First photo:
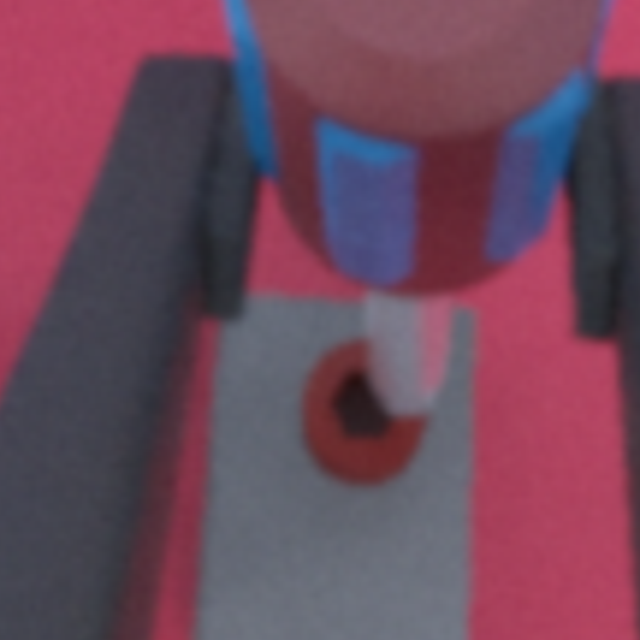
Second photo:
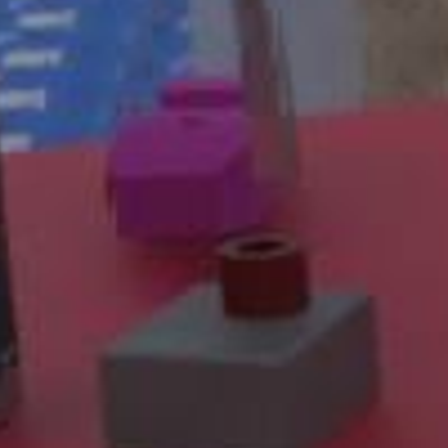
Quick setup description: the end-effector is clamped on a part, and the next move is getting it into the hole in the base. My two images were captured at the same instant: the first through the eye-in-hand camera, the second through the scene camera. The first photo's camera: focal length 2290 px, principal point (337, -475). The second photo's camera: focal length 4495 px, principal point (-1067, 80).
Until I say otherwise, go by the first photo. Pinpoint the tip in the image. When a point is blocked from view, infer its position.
(406, 382)

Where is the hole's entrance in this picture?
(365, 404)

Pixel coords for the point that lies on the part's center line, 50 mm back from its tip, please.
(411, 255)

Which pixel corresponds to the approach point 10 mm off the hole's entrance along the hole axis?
(370, 385)

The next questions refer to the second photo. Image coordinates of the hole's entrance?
(260, 246)

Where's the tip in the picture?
(279, 179)

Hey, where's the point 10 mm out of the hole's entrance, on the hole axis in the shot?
(254, 179)

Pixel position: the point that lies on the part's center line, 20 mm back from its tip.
(261, 43)

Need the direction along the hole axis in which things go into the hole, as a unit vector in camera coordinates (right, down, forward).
[0.14, 0.97, 0.19]

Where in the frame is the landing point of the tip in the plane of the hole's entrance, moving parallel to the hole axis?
(285, 246)

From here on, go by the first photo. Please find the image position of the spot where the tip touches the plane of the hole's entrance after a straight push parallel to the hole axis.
(400, 401)

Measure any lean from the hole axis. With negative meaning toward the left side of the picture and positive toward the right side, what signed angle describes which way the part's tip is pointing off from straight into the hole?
+3°

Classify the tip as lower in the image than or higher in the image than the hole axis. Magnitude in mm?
Higher, 0.3 mm
